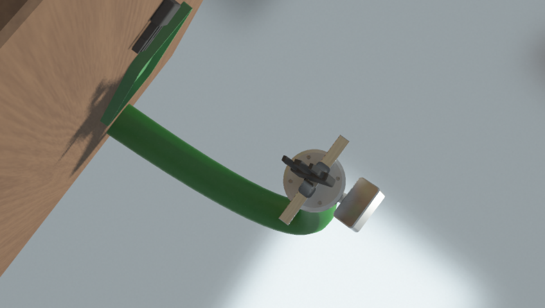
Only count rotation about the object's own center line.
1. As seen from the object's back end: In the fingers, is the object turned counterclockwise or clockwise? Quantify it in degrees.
Clockwise, 16°
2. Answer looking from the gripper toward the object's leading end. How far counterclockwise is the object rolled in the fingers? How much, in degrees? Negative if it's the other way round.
-16
